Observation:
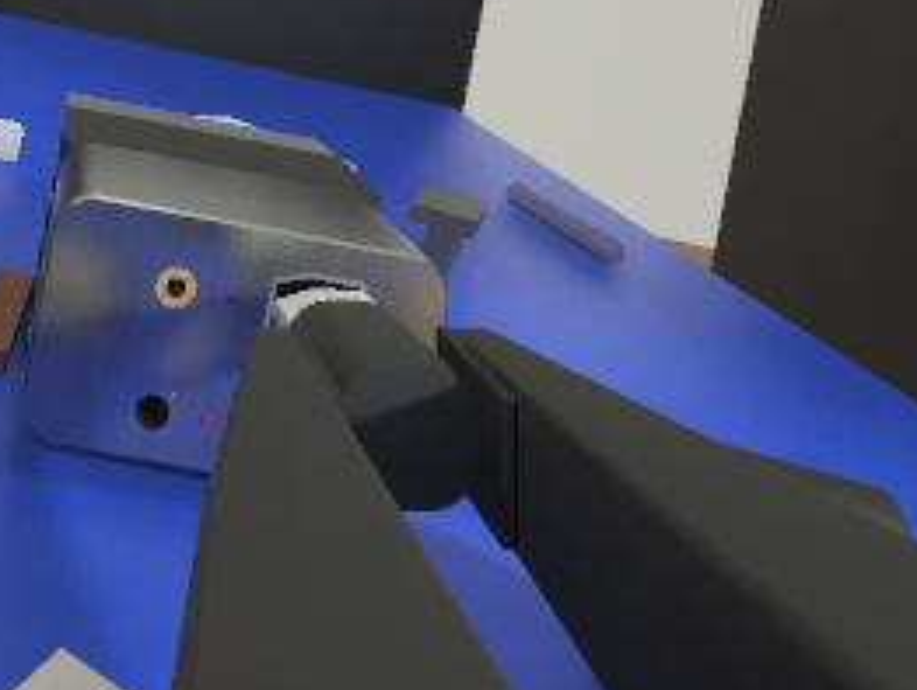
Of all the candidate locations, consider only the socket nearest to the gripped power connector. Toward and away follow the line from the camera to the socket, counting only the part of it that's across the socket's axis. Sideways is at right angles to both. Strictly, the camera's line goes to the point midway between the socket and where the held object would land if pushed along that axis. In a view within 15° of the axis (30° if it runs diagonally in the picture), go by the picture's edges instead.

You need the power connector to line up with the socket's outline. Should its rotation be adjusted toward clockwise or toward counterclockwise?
It should be adjusted toward clockwise.

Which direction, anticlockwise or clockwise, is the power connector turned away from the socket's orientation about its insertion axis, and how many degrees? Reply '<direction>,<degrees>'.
anticlockwise,11

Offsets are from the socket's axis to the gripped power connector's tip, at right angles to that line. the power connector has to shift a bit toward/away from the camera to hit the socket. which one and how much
away, 3.6 mm

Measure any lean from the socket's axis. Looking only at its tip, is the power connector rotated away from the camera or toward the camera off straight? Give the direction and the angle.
Away from the camera, 7°
